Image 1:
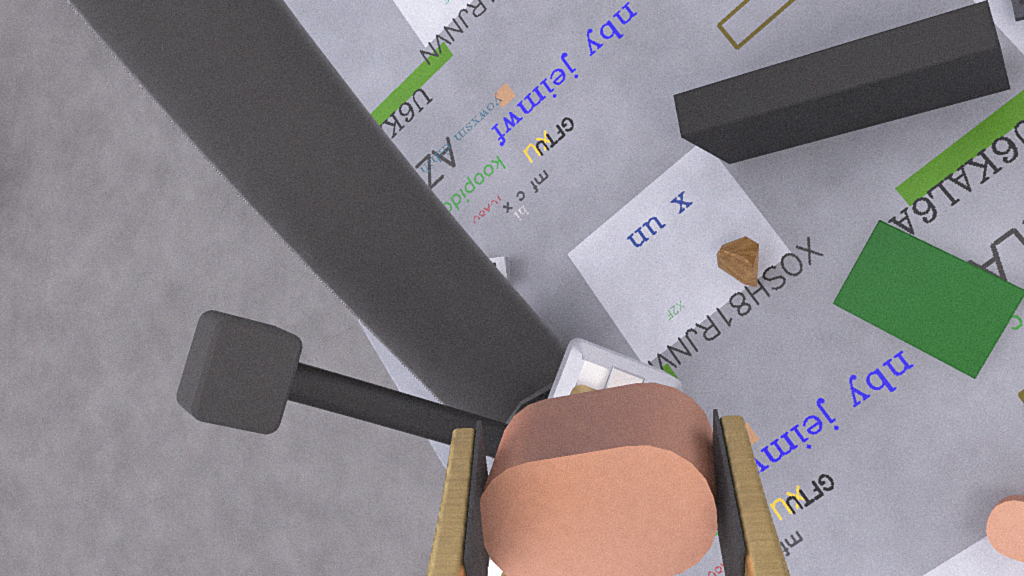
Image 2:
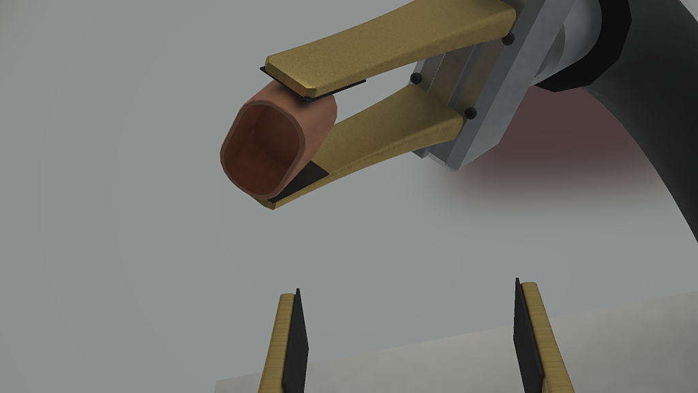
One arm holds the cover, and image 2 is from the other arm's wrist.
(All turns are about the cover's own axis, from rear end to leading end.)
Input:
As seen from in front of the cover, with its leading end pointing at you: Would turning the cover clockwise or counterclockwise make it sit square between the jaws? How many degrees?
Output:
11° counterclockwise

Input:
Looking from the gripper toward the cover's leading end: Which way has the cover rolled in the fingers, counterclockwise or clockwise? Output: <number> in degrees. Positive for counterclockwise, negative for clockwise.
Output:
11

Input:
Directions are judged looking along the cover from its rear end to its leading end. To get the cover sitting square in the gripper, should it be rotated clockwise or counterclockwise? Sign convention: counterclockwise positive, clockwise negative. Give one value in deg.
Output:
-11
